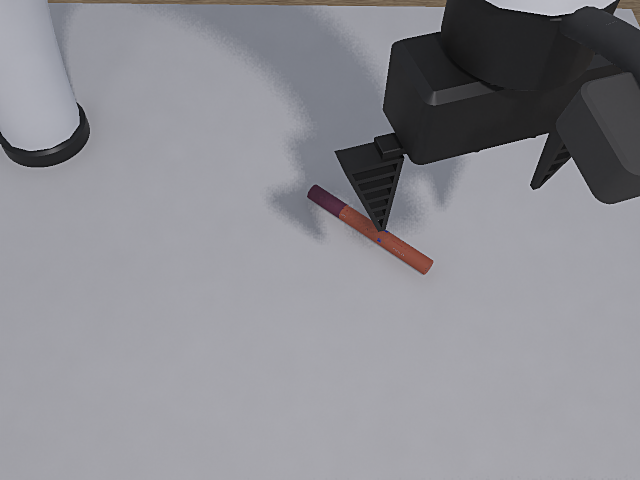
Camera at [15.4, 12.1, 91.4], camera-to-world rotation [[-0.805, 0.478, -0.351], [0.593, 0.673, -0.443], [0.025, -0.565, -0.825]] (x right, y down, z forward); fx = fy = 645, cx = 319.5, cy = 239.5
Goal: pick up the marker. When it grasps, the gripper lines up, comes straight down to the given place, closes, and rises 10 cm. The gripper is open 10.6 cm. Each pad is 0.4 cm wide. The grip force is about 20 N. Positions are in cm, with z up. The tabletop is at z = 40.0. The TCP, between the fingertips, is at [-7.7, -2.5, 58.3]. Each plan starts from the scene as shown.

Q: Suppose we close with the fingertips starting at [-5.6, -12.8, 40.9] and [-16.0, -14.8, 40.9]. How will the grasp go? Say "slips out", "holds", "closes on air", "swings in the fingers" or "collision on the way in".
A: holds

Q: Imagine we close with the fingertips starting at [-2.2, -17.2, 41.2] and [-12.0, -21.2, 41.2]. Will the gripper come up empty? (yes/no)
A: yes

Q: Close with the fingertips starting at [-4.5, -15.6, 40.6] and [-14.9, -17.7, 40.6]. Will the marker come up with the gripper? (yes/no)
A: yes
